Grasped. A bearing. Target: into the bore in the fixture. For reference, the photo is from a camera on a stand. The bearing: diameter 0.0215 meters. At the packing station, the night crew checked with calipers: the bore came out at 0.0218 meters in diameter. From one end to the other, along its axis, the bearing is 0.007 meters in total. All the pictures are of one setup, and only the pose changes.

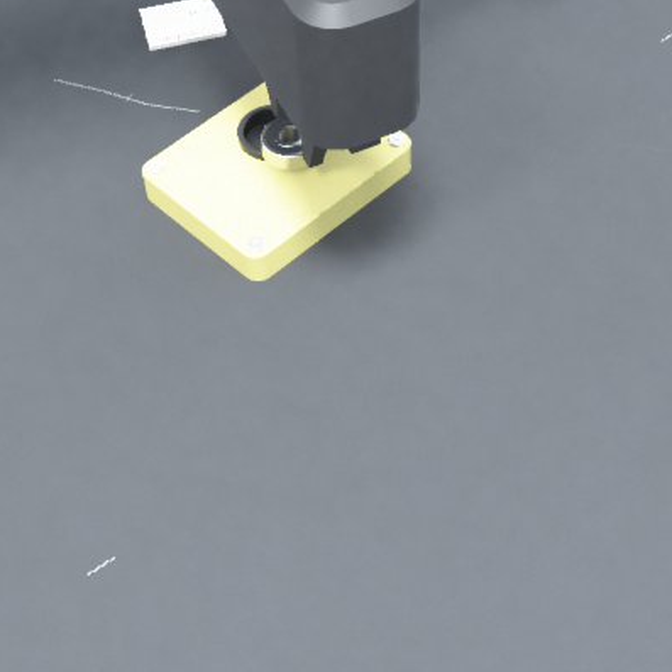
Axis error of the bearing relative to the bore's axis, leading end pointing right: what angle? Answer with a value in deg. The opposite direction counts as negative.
-1
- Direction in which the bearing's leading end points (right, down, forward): [0.03, 0.62, 0.79]

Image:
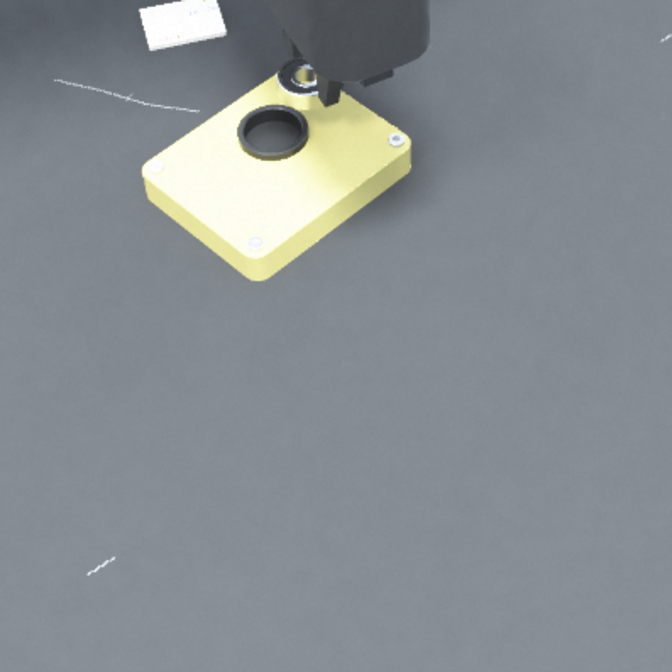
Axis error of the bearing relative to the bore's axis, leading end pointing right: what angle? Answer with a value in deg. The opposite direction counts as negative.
-3
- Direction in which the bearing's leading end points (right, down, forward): [-0.01, 0.61, 0.79]
